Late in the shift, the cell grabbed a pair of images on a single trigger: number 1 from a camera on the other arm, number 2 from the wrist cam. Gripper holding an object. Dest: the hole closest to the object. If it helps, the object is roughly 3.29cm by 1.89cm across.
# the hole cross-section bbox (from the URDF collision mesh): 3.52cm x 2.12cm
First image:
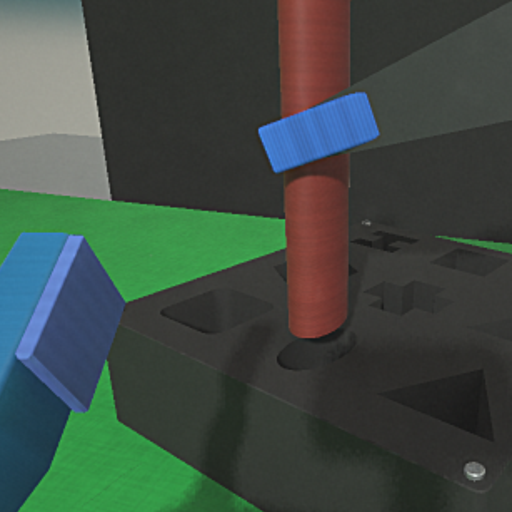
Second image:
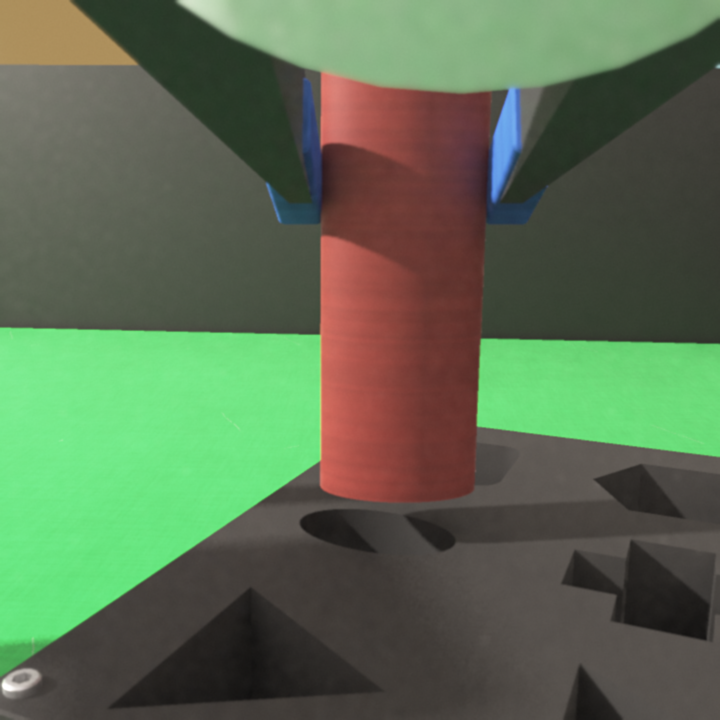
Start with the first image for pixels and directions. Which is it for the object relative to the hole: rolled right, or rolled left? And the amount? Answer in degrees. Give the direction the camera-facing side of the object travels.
Right, 22°

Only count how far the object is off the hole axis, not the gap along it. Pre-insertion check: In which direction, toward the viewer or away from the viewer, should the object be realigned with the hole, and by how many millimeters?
Toward the viewer, 4.6 mm

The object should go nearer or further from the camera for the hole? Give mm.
Nearer, 4.6 mm.
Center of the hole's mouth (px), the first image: x=318, y=348
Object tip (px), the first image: x=319, y=317
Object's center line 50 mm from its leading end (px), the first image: x=317, y=175
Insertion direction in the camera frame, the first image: [-0.03, 0.93, 0.38]
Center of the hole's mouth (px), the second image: x=375, y=530
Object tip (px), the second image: x=397, y=485
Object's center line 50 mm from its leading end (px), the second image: x=402, y=250
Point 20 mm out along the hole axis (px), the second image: x=377, y=441
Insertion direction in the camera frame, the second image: [-0.01, 0.98, 0.21]
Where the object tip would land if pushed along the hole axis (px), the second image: x=396, y=528
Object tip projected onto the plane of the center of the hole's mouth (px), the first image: x=319, y=341

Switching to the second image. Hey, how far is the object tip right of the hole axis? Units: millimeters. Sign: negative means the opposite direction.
4.4
